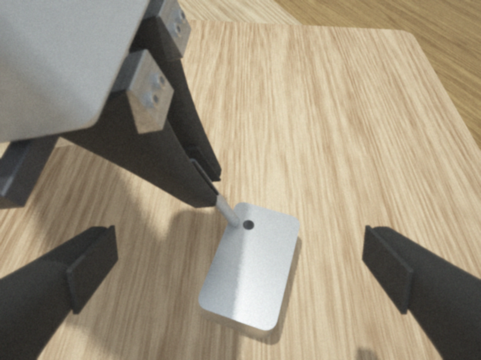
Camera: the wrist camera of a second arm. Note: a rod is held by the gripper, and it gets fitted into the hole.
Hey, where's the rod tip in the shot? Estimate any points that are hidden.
[234, 221]

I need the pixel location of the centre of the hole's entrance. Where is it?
[248, 224]

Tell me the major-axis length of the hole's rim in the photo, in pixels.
12 px

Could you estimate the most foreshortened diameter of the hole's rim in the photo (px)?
10 px

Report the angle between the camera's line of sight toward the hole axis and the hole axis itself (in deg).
30°

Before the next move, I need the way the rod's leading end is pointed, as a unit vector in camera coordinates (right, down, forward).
[0.32, 0.53, 0.78]

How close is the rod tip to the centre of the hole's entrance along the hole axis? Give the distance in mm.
1.4 mm

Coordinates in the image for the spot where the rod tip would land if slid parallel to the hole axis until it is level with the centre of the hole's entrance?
[234, 222]

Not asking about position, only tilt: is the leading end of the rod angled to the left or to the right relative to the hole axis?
Right

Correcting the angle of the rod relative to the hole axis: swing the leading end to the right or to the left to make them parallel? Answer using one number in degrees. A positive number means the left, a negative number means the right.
+21

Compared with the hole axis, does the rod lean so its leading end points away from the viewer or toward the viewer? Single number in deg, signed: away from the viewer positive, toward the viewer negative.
+5

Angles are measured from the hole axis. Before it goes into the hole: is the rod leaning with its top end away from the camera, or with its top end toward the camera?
toward

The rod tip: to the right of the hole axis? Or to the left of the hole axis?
Left

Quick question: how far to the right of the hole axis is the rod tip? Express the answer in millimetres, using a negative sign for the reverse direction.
-9.1
